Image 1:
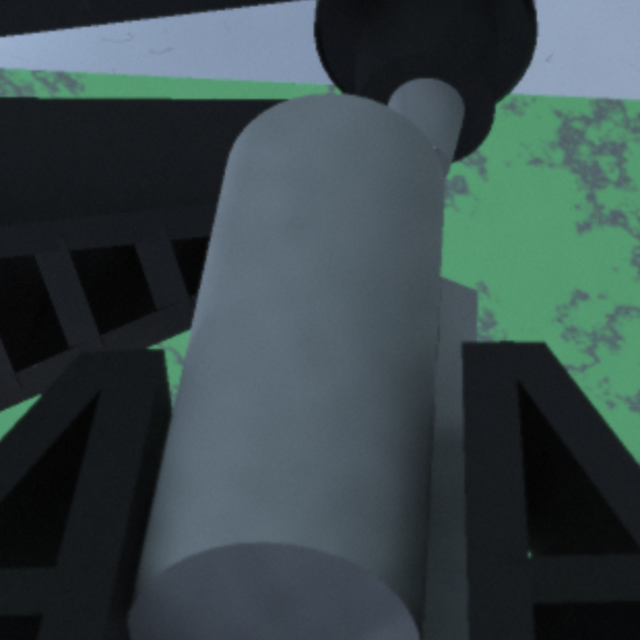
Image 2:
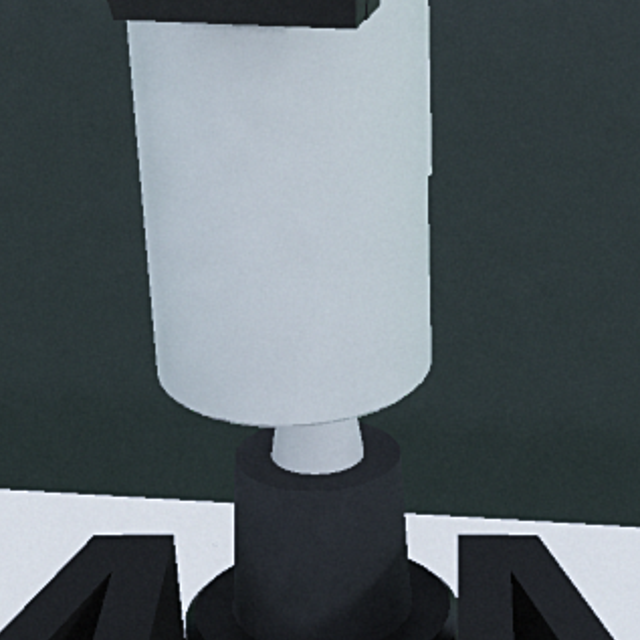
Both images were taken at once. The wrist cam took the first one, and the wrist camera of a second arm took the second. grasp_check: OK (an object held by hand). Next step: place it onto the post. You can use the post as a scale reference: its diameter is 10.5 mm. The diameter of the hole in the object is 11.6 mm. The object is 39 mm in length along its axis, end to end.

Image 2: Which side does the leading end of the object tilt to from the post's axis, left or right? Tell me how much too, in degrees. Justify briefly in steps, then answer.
Leading end at (295,367)
10 mm back along its center line: (285,188)
If it were straight, that would be at (288,185)
The difference has a component of 3.0 px left
At about 19.92 px/mm, that's 3.0 / 19.92 = 0.2 mm
Its rear end leans asin(0.2 / 10) = 1° that way, so its leading end points right
=> 1 degree right
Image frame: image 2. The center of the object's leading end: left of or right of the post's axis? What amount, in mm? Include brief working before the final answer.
Leading end at (295,367), post at (314,346)
Gap along the axis ≈ 1.3 mm
Pushed straight on, it lands at (296,389)
Its miss has a component of 19.8 px left
Scale that way ≈ 18.51 px/mm
Offset = 19.8 / 18.51 = 1.1 mm
=> 1.1 mm left
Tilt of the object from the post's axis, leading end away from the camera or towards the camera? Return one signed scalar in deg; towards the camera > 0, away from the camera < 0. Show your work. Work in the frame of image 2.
If it were straight, the object would be seen about 67° from end-on
It's seen about 65° from end-on
Its rear end leans 67 - 65 = 2° towards the camera, so its leading end points away from the camera
=> -2
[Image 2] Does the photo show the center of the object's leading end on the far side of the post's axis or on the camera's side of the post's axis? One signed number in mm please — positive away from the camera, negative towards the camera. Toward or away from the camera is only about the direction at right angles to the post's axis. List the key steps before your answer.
Image 2: leading end at (295,367), post at (314,346)
Image 1: leading end at (335,183), post at (426,165)
Let g be the gap along the axis, d the offset away from image 2's camera, and s the offset to the right in image 2
s ≈ -1.1 mm
In image 2 it looks -1.1 mm out along the axis: 0.92 g + 0.39 d = -1.1
In image 1 it looks -5.9 mm across the axis (right is positive): 0.96 d + 0.27 s = -5.9
Solving: g = 1.3 mm, d = -5.8 mm
=> -5.8
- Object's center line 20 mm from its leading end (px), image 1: (308,385)
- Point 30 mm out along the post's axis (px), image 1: (426,487)
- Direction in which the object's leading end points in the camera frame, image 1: [0.02, -0.56, 0.83]
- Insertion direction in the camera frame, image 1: [-0.02, -0.57, 0.82]
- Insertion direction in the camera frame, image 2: [0.00, 0.92, 0.40]
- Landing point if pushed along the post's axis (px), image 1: (336,172)
